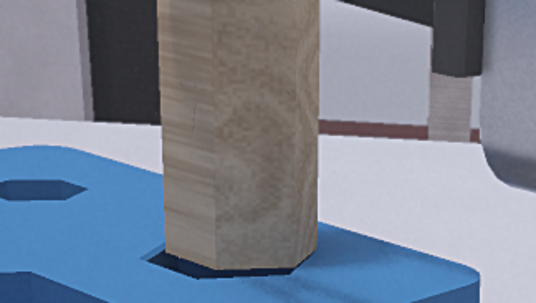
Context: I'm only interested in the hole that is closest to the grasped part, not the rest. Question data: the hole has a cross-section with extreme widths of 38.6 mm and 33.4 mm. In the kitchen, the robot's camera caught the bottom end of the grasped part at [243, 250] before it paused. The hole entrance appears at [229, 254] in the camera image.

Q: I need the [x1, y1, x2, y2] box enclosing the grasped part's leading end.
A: [169, 232, 314, 269]
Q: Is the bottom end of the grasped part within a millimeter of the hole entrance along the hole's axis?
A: Yes
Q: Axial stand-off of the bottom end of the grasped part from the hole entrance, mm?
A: 0 mm
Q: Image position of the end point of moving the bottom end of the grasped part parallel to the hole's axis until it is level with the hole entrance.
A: [243, 251]
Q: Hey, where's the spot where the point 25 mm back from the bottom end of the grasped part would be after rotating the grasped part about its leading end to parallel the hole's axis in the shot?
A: [240, 146]
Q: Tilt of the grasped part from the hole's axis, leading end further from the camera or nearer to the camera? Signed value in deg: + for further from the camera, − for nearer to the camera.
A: -1
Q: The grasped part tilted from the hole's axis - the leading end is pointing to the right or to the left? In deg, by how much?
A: 1° left
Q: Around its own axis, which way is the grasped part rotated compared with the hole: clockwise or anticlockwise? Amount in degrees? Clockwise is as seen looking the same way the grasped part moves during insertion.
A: 0°
